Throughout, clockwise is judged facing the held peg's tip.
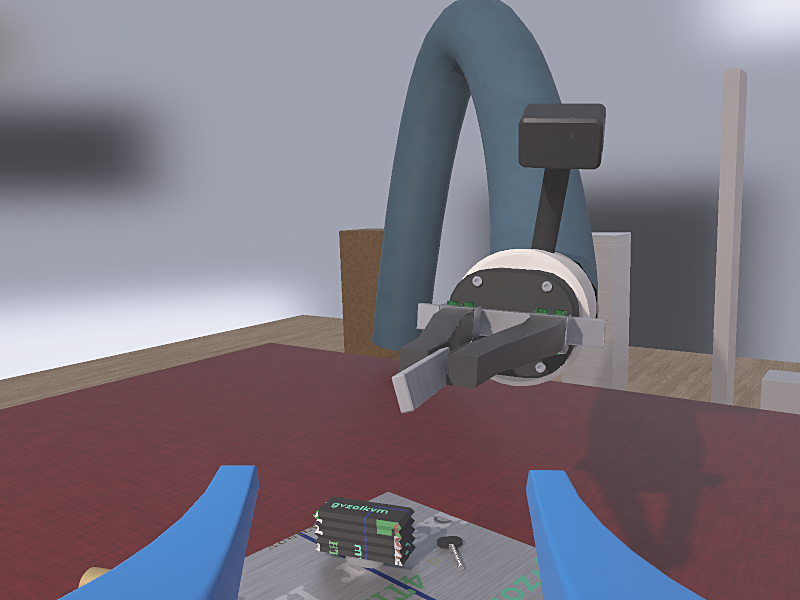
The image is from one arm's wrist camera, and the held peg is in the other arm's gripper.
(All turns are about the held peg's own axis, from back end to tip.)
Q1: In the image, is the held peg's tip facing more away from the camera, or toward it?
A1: toward
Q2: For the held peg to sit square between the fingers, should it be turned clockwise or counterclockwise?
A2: clockwise
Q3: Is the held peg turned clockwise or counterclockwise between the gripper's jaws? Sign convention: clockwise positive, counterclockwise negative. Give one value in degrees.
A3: -19
